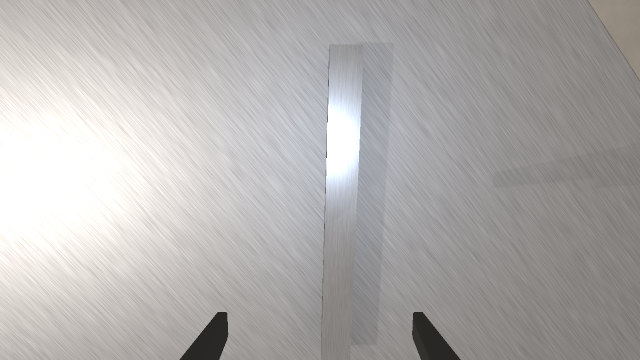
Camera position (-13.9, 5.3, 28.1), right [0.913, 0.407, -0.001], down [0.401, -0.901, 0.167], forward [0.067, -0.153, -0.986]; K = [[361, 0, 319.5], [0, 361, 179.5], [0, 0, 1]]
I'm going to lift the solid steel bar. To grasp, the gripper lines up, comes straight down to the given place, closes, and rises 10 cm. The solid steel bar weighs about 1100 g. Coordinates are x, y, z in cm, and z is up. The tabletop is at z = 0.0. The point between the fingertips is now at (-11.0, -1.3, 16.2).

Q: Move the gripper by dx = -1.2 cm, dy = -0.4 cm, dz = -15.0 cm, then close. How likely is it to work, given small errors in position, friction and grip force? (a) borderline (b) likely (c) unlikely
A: c
